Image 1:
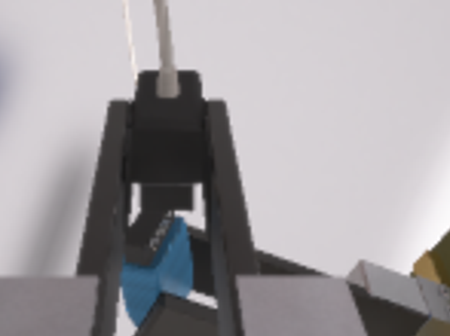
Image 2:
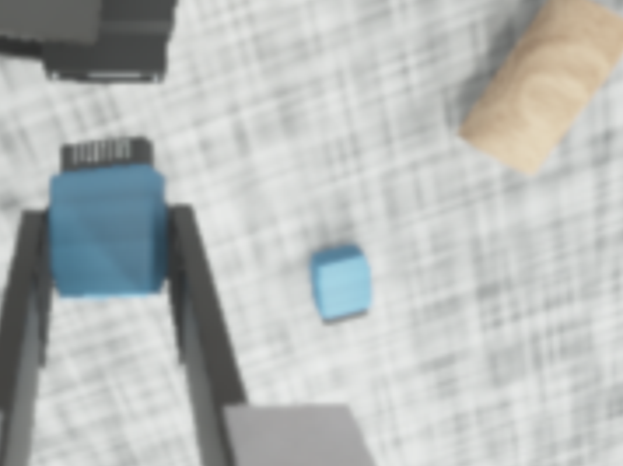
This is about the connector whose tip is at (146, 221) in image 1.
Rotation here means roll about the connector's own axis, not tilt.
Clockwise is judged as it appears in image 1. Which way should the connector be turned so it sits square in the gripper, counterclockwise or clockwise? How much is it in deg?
Counterclockwise, 21°

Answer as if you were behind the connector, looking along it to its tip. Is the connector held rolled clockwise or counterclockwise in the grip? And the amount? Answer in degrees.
Counterclockwise, 21°
